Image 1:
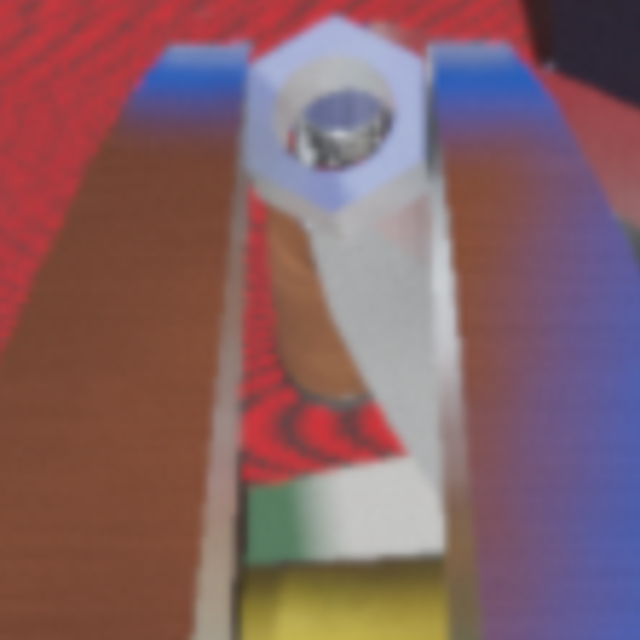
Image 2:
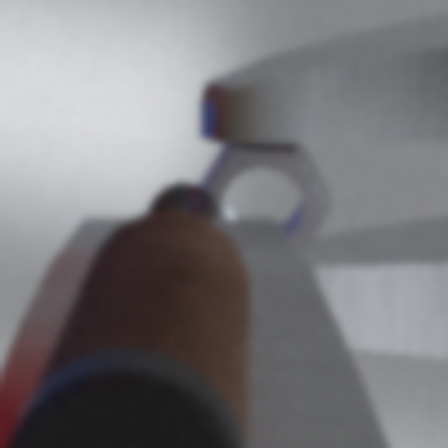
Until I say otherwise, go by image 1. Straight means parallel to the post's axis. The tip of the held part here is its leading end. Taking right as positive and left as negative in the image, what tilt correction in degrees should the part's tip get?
-7°
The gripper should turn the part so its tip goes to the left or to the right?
So the tip goes to the left.
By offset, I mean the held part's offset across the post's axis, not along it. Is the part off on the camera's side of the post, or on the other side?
the camera's side
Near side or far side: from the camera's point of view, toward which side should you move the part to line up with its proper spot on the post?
Far side
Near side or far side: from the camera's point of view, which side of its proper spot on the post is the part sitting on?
Near side
